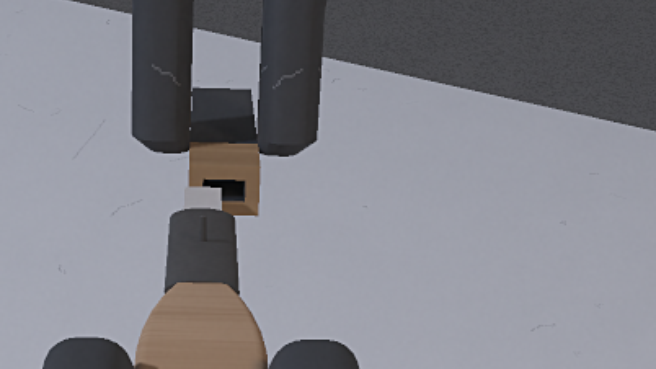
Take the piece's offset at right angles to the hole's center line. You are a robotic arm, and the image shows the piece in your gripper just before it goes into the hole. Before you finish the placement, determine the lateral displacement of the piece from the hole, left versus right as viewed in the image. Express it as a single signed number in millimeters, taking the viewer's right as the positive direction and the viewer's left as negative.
-3 mm
